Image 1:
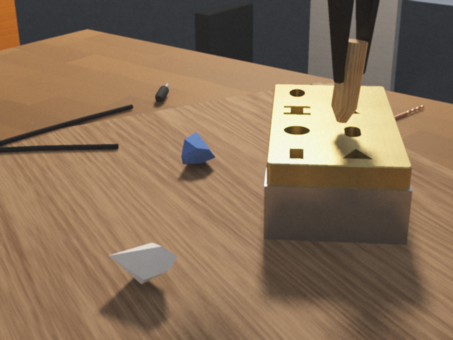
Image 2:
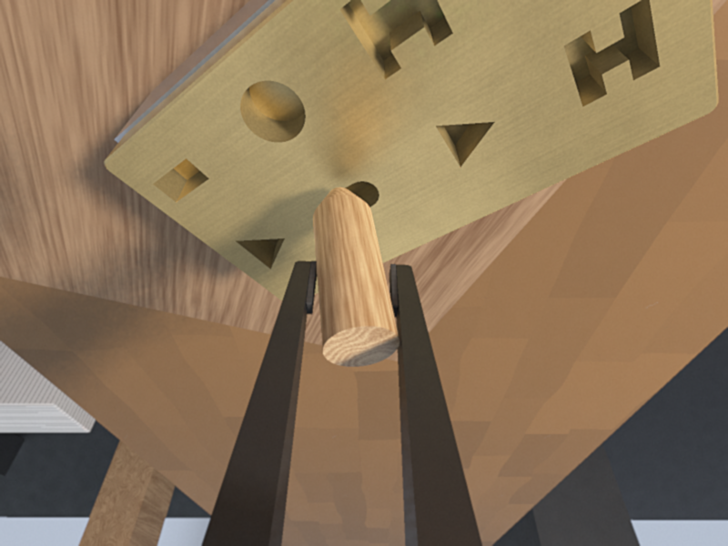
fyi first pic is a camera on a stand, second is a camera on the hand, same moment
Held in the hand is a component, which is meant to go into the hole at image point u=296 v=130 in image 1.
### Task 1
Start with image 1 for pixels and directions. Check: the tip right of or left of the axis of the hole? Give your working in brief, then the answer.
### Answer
Tip at x=341, y=121, hole at x=296, y=130
Gap along the axis ≈ 6.8 mm
Pushed straight in, it lands at x=340, y=130
Its miss has a component of 44.1 px right
Scale that way ≈ 1.41 px/mm
Offset = 44.1 / 1.41 = 31.3 mm
Final answer: right
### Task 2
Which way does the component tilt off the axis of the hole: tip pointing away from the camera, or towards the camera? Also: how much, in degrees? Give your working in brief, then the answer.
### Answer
If it were straight, the component would be seen about 70° from end-on
It's seen about 76° from end-on
Its back end leans 76 - 70 = 6° away from the camera, so its tip points towards the camera
Final answer: 6° towards
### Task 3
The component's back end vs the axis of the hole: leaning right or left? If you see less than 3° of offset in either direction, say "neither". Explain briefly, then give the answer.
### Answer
Tip at x=341, y=121
50 mm back along its center line: x=352, y=52
If it were straight, that would be at x=345, y=53
The difference has a component of 7.3 px right
At about 1.48 px/mm, that's 7.3 / 1.48 = 4.9 mm
Its back end leans asin(4.9 / 50) = 6° that way, so its tip points left
Final answer: right
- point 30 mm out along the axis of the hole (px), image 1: x=298, y=90
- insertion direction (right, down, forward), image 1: [0.01, 0.91, 0.41]
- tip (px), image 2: x=339, y=196
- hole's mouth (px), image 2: x=273, y=113
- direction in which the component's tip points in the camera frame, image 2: [-0.13, -0.75, 0.65]
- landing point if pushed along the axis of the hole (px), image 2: x=340, y=184
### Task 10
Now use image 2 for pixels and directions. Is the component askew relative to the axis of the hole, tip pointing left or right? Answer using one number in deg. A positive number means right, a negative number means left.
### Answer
-8
